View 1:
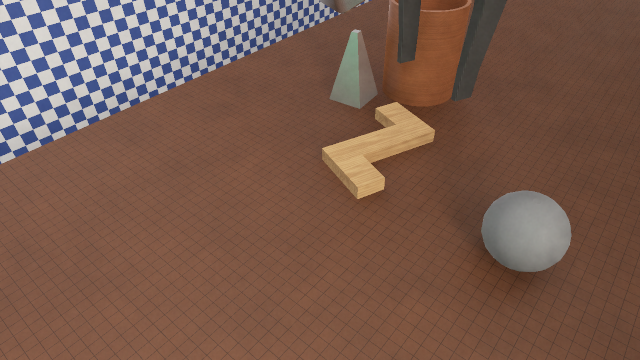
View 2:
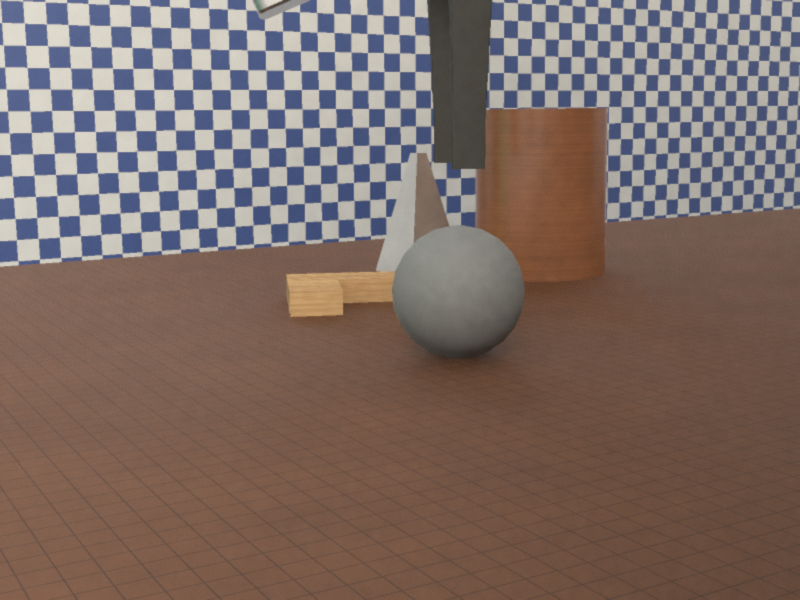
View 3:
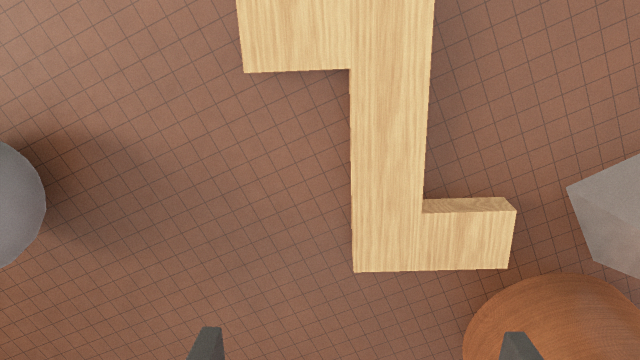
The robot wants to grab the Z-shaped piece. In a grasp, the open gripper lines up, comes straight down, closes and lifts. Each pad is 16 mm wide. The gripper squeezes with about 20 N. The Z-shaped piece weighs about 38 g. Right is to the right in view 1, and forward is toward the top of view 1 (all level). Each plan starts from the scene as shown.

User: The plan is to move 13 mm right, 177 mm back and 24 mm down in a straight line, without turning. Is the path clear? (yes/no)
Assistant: yes

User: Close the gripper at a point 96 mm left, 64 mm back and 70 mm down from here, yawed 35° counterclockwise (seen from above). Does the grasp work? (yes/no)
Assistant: no

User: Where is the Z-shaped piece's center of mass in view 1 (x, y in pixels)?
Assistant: (379, 144)

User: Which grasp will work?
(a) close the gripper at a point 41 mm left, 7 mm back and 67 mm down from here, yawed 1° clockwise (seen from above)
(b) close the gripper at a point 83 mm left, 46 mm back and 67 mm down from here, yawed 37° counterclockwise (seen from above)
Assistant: (a)

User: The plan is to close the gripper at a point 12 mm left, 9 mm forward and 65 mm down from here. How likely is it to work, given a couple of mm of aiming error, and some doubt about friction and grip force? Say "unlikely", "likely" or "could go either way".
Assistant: unlikely

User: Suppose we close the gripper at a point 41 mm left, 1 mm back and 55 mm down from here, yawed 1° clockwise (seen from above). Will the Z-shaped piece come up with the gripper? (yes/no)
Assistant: no

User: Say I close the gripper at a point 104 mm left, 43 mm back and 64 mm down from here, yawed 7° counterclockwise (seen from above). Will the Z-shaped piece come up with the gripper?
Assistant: No

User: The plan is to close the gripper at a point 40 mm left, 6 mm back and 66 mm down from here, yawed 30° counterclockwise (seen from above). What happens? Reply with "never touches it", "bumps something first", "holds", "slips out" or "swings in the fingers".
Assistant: holds
